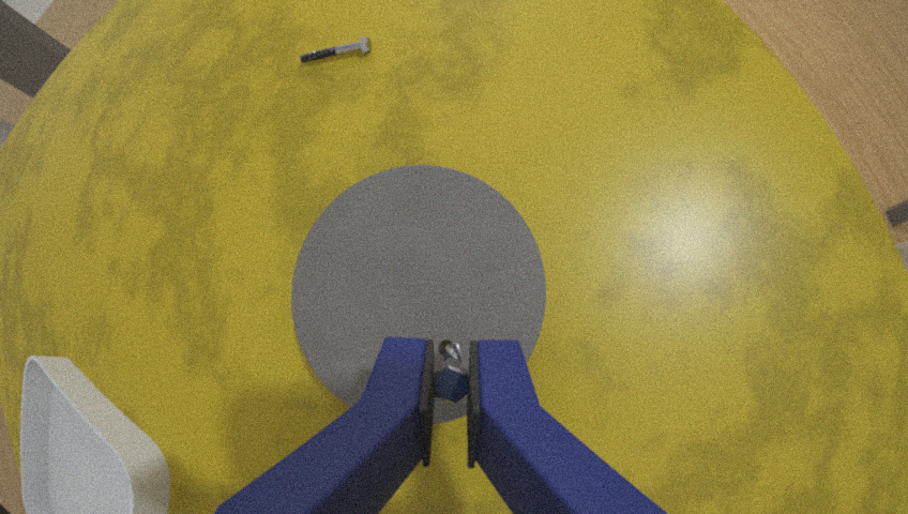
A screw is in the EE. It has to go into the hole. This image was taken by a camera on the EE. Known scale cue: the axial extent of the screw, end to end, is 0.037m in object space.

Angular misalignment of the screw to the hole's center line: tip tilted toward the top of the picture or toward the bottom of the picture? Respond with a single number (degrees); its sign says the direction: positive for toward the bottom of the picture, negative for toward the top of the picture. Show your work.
Tip at (452, 350)
30 mm back along its center line: (451, 376)
If it were straight, that would be at (433, 354)
The difference has a component of 21.7 px toward the bottom of the picture
At about 4.26 px/mm, that's 21.7 / 4.26 = 5.1 mm
Its back end leans asin(5.1 / 30) = 10° that way, so its tip points toward the top of the picture
Final answer: -10

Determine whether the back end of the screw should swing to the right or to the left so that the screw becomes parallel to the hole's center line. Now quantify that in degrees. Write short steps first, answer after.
Tip at (452, 350)
30 mm back along its center line: (451, 376)
If it were straight, that would be at (433, 354)
The difference has a component of 17.9 px to the right
At about 4.26 px/mm, that's 17.9 / 4.26 = 4.2 mm
Its back end leans asin(4.2 / 30) = 8° that way, so its tip points to the left
Final answer: Left, 8 degrees

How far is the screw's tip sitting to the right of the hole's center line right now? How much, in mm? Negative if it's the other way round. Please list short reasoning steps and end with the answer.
Tip at (452, 350), hole at (446, 348)
Gap along the axis ≈ 5.0 mm
Pushed straight in, it lands at (455, 349)
Its miss has a component of 8.7 px to the right
Scale that way ≈ 3.14 px/mm
Offset = 8.7 / 3.14 = 2.8 mm
Final answer: 2.8

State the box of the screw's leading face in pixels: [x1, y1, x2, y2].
[444, 342, 460, 358]

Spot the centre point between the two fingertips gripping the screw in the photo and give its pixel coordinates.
(451, 371)

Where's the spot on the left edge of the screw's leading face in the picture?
(444, 350)

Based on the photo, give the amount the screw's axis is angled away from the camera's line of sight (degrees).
12 degrees

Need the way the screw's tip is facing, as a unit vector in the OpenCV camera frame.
[0.01, 0.02, 1.00]
